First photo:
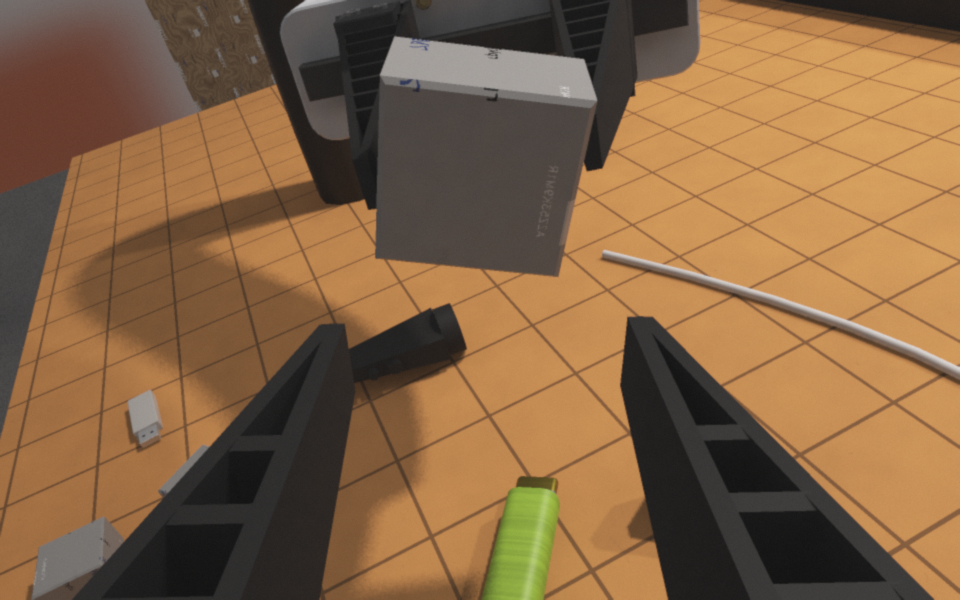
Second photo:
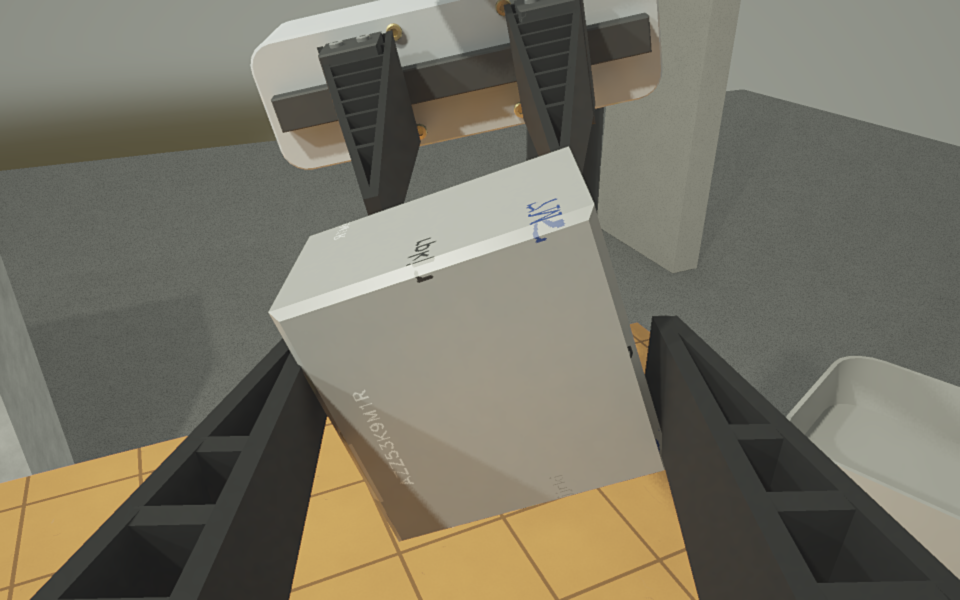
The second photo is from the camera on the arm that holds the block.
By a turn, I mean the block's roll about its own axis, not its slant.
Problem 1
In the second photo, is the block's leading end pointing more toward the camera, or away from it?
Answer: away
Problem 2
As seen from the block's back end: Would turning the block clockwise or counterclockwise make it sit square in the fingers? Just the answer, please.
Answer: clockwise
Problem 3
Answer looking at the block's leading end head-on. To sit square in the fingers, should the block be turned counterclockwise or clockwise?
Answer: counterclockwise
